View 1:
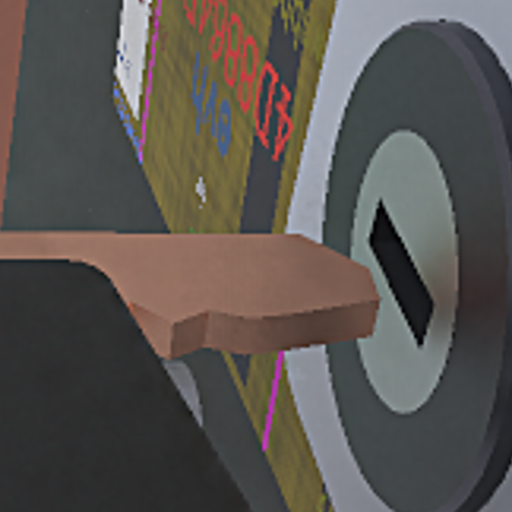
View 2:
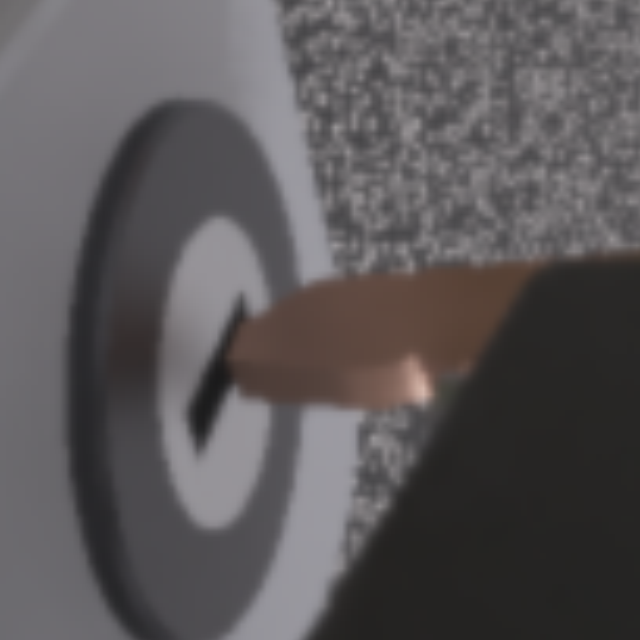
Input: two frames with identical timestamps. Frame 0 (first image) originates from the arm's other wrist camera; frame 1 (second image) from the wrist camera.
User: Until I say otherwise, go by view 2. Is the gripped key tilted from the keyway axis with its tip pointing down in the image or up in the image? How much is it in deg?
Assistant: 4.8° down
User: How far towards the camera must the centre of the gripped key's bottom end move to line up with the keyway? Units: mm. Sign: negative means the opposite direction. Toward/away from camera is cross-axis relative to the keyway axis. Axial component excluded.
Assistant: -1.6
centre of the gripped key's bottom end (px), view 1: (371, 302)
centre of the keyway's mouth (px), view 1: (400, 271)
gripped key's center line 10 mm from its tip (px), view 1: (178, 300)
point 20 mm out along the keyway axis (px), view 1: (21, 267)
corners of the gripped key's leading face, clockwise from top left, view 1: (369, 268), (380, 299), (372, 336), (361, 304)
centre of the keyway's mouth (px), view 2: (220, 372)
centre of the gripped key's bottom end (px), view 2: (240, 361)
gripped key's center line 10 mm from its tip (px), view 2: (454, 342)
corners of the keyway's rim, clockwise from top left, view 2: (241, 287), (254, 335), (197, 463), (182, 414)
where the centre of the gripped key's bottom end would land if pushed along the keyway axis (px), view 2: (208, 362)
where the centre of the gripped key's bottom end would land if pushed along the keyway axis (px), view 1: (399, 302)
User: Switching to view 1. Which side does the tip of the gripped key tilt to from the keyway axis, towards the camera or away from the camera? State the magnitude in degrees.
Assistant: 4.8° towards
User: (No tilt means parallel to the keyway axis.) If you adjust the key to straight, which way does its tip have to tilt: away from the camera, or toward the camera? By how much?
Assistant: Away from the camera, 4.8 degrees
